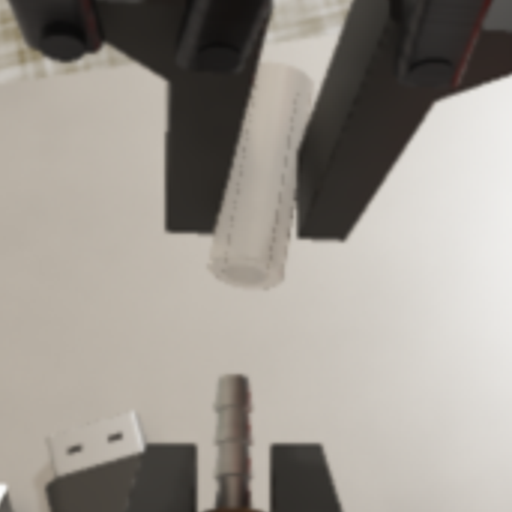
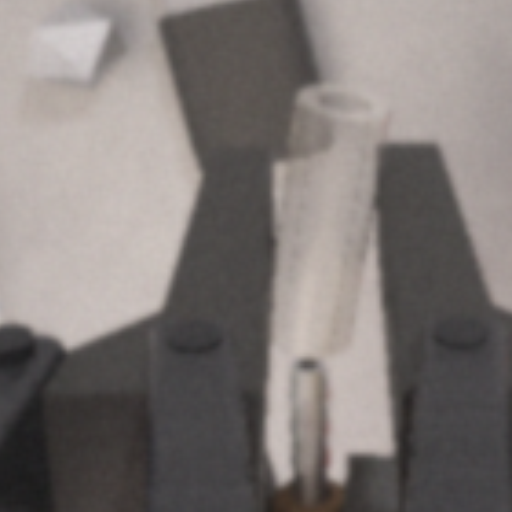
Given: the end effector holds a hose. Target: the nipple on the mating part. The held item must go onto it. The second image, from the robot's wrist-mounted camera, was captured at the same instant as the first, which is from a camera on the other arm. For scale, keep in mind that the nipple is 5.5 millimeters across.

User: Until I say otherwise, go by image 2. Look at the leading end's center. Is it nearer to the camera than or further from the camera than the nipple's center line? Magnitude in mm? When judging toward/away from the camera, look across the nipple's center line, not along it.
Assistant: nearer, 12 mm

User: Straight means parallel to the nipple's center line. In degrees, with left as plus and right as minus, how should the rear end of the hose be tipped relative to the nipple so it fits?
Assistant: +9°
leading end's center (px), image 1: [245, 274]
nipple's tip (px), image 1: [233, 378]
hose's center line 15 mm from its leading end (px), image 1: [262, 171]
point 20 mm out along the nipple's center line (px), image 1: [233, 243]
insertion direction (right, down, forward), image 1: [0.00, 0.98, -0.19]
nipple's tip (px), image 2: [308, 364]
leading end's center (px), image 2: [307, 337]
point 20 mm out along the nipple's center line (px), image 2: [305, 216]
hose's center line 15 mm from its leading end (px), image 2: [326, 216]
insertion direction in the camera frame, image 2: [0.02, 0.91, 0.42]
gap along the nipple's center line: 11 mm
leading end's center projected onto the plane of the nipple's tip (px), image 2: [308, 417]
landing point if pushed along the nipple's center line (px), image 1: [245, 351]
